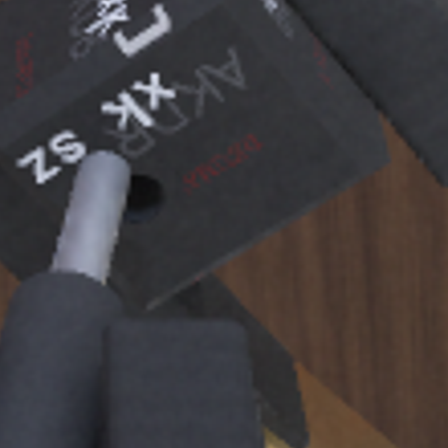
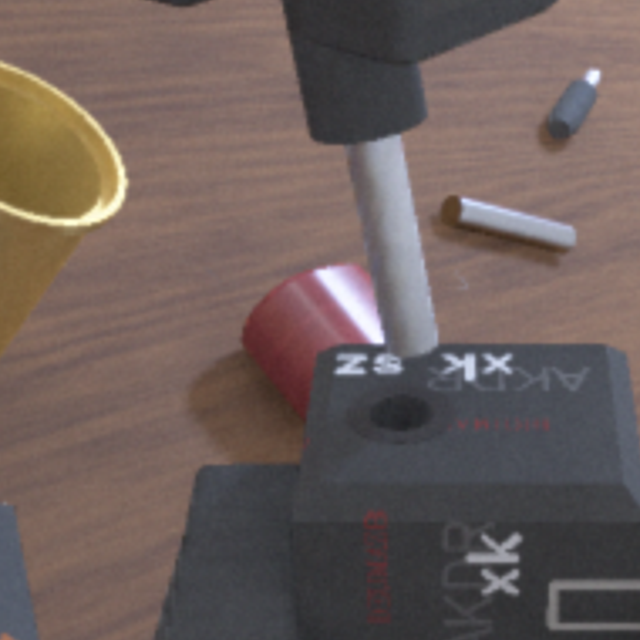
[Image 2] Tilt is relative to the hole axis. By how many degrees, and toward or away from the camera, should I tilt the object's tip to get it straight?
5 degrees, away from the camera.
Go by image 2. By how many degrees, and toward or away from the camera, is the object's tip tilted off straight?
5 degrees, toward the camera.
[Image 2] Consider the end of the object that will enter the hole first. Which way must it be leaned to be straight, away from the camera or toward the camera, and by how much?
Away from the camera, 5°
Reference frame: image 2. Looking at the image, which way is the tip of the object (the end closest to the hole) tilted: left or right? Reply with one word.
right
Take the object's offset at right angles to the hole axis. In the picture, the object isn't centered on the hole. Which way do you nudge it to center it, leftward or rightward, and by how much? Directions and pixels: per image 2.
Leftward, 1.0 mm
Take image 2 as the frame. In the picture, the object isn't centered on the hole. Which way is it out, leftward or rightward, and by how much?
Rightward, 1.0 mm
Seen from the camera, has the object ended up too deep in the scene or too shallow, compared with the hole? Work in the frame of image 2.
Too deep
